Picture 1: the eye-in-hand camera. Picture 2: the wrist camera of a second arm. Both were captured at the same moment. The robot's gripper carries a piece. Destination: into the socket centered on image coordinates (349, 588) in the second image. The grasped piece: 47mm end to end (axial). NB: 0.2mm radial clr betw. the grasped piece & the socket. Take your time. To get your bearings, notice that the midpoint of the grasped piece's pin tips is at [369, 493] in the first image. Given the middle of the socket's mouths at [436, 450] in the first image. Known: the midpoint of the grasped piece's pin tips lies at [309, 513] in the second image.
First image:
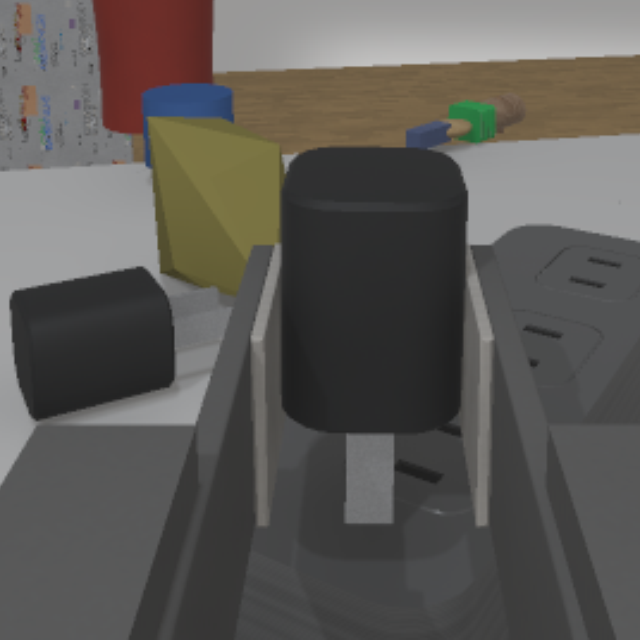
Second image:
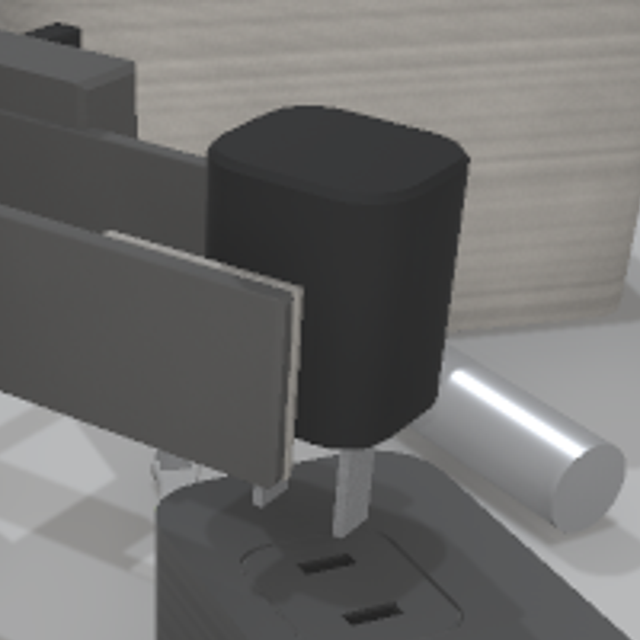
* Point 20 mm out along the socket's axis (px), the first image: [438, 330]
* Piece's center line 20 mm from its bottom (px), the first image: [371, 362]
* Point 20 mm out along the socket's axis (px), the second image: [363, 443]
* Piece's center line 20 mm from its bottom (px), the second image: [320, 373]
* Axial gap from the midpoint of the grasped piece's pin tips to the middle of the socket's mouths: 1.6 mm
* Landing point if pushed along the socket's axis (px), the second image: [308, 523]
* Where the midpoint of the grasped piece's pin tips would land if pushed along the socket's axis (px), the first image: [369, 503]
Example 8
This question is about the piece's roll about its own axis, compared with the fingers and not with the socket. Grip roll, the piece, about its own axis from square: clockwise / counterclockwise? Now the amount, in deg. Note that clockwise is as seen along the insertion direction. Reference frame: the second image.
0 deg
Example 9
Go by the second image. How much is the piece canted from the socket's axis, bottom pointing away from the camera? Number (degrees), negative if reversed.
1
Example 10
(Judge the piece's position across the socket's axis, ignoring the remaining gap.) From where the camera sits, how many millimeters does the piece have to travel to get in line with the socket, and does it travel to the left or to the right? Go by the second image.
6.0 mm, to the right
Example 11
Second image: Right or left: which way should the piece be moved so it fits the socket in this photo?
right
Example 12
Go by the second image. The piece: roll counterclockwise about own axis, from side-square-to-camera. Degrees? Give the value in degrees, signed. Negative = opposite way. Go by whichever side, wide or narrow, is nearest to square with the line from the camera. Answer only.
-31
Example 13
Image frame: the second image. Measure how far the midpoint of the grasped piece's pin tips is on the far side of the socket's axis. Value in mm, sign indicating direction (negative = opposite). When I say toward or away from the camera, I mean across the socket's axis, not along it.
15.5
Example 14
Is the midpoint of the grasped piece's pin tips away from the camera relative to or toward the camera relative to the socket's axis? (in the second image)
Away
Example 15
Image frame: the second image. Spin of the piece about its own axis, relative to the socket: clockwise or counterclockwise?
Counterclockwise
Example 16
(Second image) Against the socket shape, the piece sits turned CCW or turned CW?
CCW
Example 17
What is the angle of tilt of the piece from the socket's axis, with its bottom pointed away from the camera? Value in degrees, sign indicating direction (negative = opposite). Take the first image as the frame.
-1
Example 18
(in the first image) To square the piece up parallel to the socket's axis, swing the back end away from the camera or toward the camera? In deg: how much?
1 deg toward
